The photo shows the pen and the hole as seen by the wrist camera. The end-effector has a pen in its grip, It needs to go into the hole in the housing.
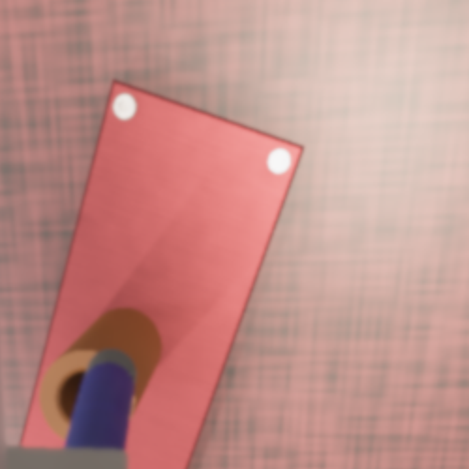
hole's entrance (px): [86, 400]
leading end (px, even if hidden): [111, 372]
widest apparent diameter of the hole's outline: 58 px
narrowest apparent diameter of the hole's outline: 55 px
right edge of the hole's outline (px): [114, 401]
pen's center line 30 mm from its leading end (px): [100, 424]
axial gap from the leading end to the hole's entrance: 26.7 mm
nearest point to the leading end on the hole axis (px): [65, 429]
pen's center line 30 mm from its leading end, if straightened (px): [87, 407]
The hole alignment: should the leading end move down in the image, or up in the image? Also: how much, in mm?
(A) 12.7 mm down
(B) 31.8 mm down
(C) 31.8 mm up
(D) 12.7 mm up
A
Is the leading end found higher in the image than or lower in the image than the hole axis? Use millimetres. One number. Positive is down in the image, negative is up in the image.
-12.7
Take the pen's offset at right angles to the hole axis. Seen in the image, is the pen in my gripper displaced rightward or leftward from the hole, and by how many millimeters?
Rightward, 10.2 mm
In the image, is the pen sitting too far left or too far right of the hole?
Right
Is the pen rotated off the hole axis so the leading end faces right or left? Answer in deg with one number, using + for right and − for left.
-4
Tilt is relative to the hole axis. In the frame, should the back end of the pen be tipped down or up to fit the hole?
up
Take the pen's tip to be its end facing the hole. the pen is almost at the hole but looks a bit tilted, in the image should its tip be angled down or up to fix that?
its tip should be angled down.
